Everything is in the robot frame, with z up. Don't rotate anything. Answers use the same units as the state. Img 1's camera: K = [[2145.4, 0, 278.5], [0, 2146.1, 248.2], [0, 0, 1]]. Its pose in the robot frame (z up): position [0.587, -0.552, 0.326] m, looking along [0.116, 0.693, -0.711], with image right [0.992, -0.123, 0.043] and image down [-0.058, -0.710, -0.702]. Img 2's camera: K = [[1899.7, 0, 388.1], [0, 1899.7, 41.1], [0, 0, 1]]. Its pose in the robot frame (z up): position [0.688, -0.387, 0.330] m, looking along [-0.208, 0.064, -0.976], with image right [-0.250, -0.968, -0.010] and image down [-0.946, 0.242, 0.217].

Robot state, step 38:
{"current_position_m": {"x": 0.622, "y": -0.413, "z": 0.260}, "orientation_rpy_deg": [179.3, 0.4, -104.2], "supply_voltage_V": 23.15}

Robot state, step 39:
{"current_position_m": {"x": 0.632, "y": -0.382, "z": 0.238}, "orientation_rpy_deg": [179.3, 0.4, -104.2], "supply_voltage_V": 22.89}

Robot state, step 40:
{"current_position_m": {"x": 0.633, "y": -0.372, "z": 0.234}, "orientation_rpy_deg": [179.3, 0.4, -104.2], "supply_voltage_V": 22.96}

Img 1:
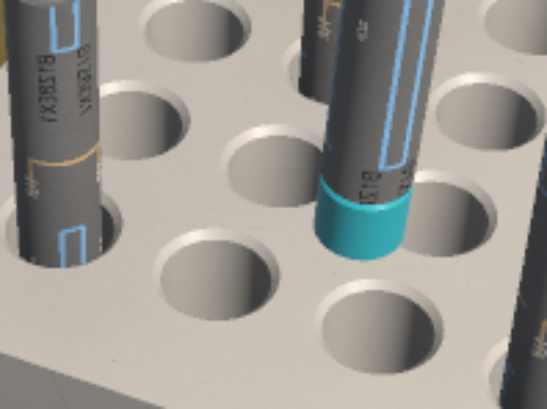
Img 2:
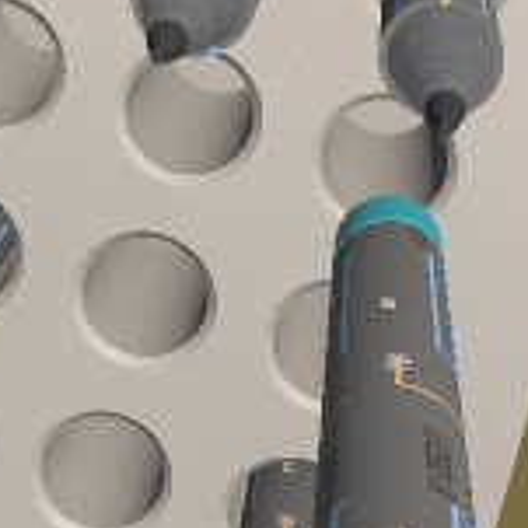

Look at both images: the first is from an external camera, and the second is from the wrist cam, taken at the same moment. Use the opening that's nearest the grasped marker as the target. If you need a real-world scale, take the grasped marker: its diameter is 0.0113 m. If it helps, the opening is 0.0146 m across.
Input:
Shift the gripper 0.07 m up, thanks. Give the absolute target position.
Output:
{"x": 0.633, "y": -0.372, "z": 0.304}
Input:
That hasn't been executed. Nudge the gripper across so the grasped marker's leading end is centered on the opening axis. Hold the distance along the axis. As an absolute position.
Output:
{"x": 0.637, "y": -0.372, "z": 0.234}
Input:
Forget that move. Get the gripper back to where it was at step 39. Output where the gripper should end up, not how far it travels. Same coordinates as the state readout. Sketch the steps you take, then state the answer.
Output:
Now at {"x": 0.633, "y": -0.372, "z": 0.234}
Move by {"x": -0.001, "y": -0.010, "z": 0.004}
x: 0.633 - 0.001 = 0.632
y: -0.372 - 0.010 = -0.382
z: 0.234 + 0.004 = 0.238
Answer: {"x": 0.632, "y": -0.382, "z": 0.238}
